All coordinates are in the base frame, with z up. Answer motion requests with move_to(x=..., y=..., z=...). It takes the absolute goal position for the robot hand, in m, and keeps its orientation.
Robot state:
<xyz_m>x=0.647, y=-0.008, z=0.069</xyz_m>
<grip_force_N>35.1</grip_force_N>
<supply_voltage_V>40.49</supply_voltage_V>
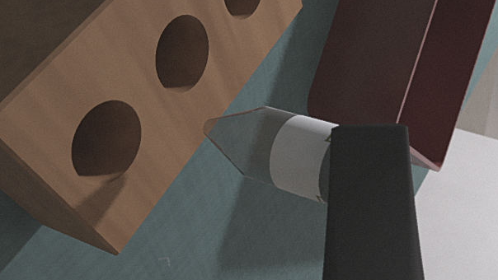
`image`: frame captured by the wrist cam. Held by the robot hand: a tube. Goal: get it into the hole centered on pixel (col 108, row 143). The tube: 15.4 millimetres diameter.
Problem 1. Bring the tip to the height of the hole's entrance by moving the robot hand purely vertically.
move_to(x=0.647, y=-0.008, z=0.060)
